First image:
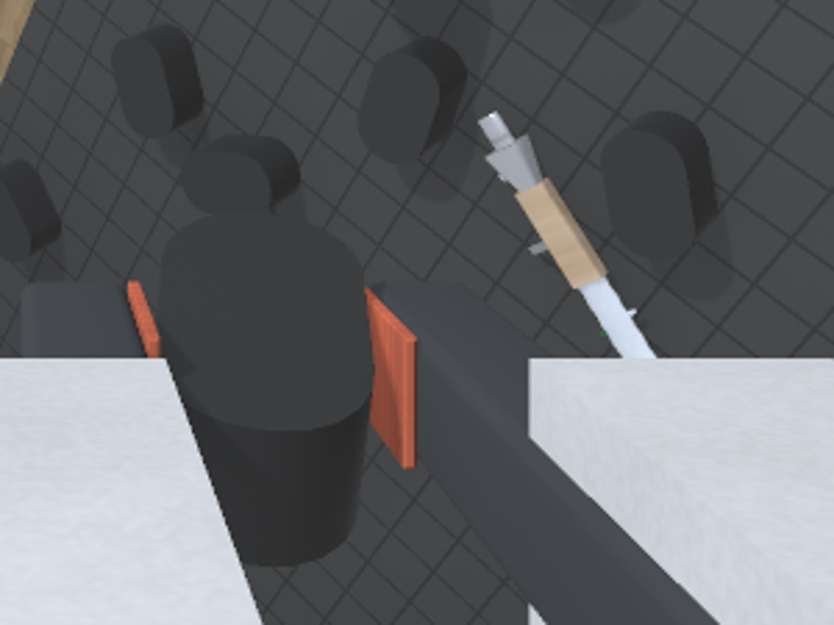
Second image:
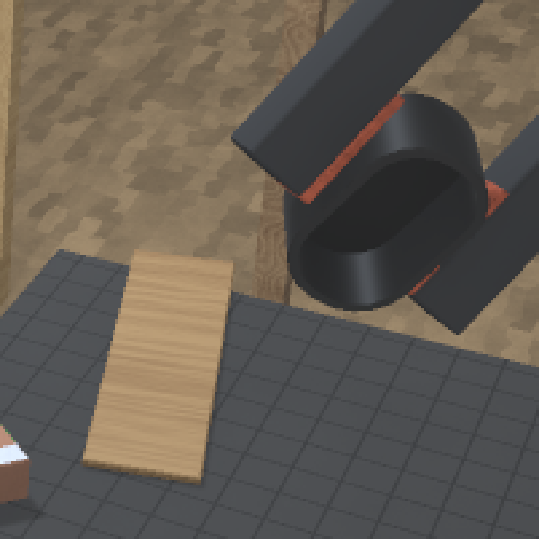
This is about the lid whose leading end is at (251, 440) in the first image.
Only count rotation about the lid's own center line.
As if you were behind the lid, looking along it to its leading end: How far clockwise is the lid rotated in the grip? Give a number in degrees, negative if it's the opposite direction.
+8
